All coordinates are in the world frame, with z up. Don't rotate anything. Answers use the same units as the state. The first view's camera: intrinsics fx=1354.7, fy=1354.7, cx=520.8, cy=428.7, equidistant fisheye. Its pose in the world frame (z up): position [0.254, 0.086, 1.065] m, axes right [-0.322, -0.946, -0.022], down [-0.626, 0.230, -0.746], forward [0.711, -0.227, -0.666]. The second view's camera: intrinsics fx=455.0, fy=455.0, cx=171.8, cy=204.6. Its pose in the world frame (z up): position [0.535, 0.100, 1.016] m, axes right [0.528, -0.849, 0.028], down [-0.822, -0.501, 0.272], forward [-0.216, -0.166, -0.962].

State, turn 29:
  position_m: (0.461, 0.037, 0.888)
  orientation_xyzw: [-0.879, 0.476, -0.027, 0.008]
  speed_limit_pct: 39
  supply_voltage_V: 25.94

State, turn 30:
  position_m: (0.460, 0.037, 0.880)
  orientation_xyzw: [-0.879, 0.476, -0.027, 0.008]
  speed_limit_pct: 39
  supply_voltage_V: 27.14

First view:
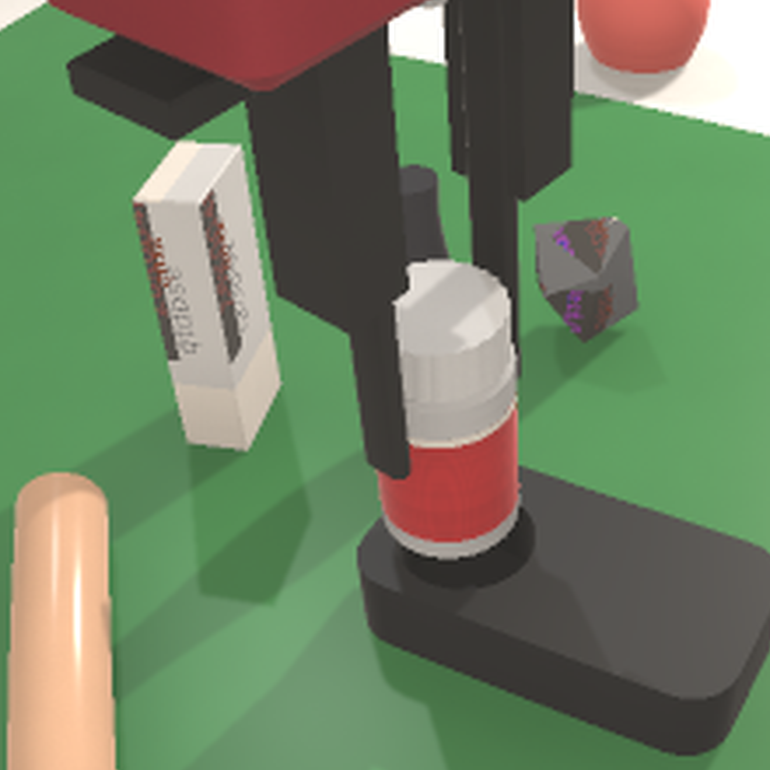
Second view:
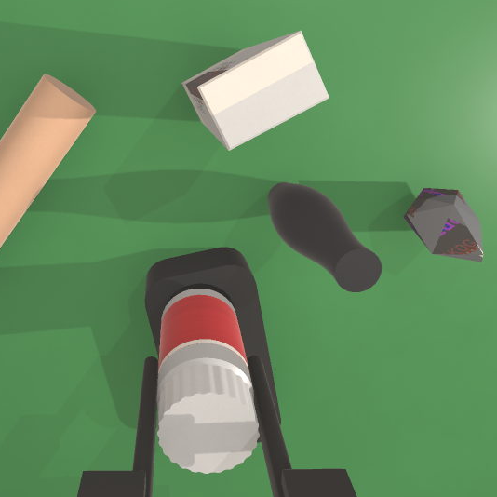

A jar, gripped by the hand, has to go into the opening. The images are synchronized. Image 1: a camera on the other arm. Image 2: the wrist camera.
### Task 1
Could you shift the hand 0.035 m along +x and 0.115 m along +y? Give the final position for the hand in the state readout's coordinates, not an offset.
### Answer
(0.495, 0.152, 0.880)
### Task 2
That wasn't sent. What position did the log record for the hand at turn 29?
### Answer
(0.461, 0.037, 0.888)
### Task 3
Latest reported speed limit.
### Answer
39%
